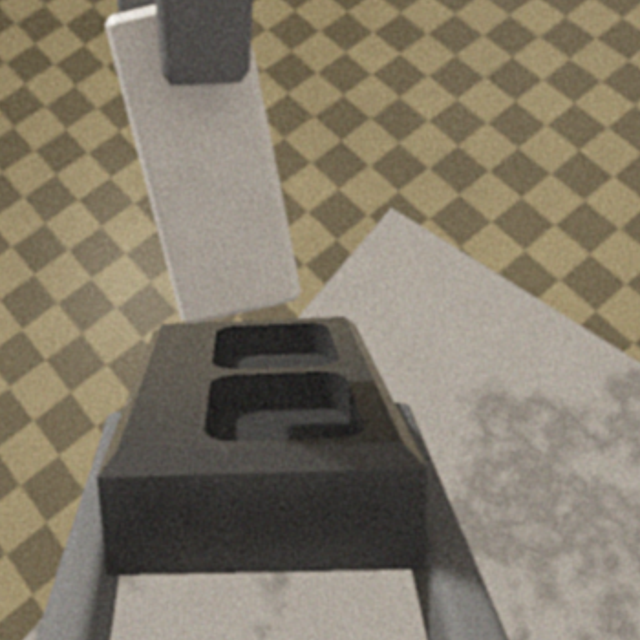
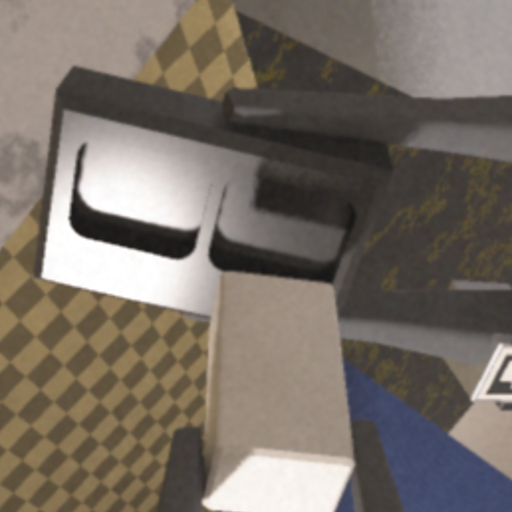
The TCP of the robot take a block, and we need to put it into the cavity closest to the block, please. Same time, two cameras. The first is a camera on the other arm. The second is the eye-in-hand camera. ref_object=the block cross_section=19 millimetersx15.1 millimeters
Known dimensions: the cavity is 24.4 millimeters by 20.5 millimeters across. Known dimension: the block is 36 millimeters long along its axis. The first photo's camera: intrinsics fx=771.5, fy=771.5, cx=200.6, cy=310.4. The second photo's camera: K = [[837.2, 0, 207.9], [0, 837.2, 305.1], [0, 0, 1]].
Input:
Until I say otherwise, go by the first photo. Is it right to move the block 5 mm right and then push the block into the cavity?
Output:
No. Swing the block's rear end 9 degrees right and 6 degrees away from the camera, pivoting on its leading end. Twist it 4 degrees clockwise, as seen from its rear end. Then make that move, and slide it straight in.
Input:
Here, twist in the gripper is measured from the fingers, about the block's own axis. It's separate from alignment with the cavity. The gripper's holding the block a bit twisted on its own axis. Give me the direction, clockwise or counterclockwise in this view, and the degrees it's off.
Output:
Clockwise, 13°
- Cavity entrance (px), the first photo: (280, 402)
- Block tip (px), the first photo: (237, 290)
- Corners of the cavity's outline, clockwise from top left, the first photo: (210, 375), (344, 370), (369, 437), (202, 442)
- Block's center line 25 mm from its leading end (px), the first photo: (194, 102)
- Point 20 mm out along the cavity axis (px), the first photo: (275, 261)
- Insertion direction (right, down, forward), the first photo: [0.06, 0.96, 0.26]
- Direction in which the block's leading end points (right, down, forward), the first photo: [0.23, 0.91, 0.34]
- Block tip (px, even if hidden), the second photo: (269, 307)
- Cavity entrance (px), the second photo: (280, 236)
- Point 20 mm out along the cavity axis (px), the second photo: (278, 294)
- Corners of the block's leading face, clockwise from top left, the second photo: (225, 271), (329, 284), (311, 340), (213, 328)
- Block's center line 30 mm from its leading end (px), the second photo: (275, 450)
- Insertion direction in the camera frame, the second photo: [0.09, -0.54, 0.84]
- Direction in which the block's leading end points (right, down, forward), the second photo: [0.03, -0.69, 0.73]
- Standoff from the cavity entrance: 16 mm
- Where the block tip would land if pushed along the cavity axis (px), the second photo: (272, 259)
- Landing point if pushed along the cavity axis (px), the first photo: (242, 403)
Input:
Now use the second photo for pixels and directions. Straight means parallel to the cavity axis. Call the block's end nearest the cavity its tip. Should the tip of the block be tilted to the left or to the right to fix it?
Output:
The tip should be tilted to the right.
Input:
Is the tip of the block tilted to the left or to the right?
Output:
The tip is tilted to the left.
